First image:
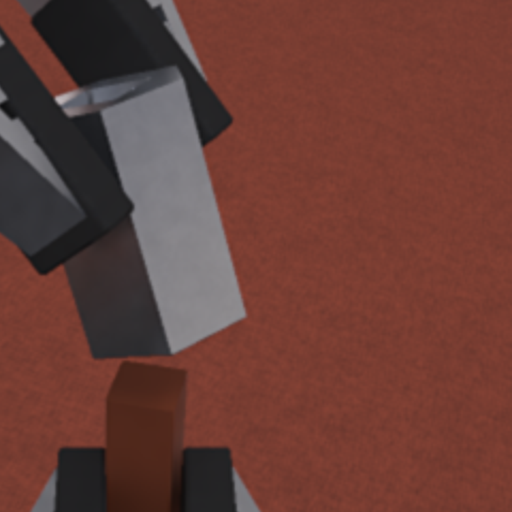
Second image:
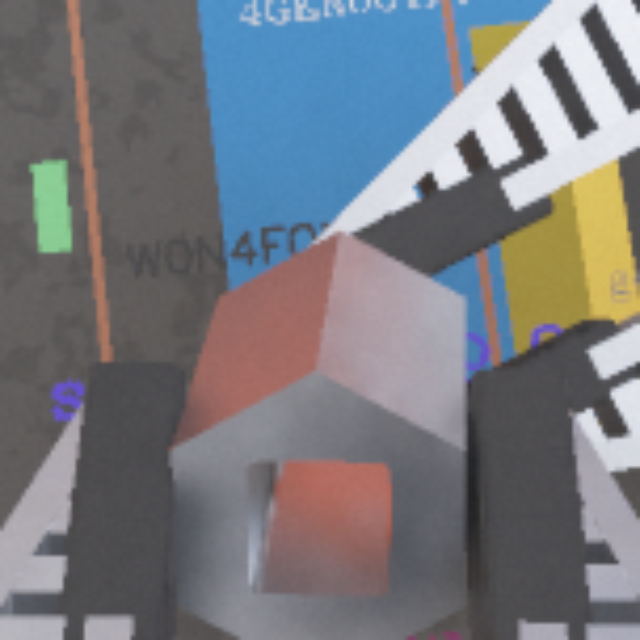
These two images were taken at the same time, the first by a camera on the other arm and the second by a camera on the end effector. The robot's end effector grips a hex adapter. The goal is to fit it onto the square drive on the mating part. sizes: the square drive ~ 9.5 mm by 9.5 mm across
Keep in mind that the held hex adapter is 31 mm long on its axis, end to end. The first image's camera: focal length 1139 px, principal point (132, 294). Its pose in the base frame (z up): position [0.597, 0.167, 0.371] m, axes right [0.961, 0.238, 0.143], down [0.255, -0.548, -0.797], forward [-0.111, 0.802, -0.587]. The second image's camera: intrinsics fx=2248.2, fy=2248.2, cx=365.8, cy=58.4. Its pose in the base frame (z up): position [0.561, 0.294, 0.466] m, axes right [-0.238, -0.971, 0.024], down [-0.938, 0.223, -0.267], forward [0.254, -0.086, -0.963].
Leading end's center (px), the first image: (167, 323)
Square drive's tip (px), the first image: (147, 385)
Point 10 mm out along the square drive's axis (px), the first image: (149, 324)
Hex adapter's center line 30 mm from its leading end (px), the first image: (102, 103)
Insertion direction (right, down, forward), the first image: [-0.02, 0.84, 0.54]
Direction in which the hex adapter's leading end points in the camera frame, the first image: [0.27, 0.91, 0.32]
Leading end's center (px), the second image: (342, 363)
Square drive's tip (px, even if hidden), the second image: (348, 389)
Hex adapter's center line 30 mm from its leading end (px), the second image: (320, 521)
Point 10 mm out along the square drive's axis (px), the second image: (350, 390)
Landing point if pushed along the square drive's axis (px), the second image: (340, 362)
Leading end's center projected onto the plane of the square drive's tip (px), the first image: (164, 387)
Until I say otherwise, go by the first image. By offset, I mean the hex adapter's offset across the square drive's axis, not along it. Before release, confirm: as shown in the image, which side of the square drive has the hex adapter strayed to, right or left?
Right
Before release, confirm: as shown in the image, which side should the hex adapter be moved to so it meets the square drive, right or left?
Left
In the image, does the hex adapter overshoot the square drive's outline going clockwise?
Yes.
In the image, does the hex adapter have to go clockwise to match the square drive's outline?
No.
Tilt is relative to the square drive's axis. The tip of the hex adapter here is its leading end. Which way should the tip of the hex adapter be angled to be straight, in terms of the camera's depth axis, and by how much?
Away from the camera, 13°
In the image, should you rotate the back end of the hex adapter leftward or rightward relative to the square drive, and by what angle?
Rightward, 17°
